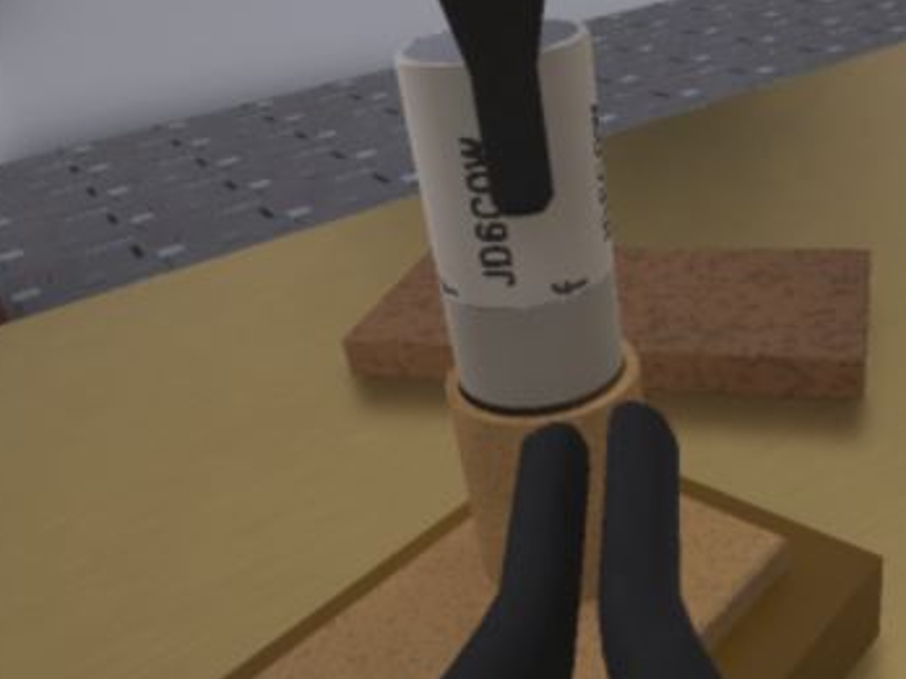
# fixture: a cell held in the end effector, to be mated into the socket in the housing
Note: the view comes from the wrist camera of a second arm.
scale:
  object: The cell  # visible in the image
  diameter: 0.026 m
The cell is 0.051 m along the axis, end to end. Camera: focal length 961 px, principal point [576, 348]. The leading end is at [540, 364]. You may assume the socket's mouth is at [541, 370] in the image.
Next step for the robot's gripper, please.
It's lined up and straight, so guide it straight in.
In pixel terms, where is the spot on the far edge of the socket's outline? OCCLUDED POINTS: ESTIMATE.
[535, 331]
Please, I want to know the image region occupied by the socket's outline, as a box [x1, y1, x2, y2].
[458, 330, 626, 417]
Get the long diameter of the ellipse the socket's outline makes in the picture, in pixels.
170 px
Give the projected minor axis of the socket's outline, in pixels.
84 px
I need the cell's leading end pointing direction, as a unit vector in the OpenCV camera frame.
[0.11, 0.87, 0.48]
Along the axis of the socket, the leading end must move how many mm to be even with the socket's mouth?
1 mm
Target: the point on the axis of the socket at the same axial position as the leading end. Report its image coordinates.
[540, 364]
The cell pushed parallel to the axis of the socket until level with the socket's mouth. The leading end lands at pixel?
[541, 370]
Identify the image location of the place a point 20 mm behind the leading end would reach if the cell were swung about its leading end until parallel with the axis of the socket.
[522, 247]
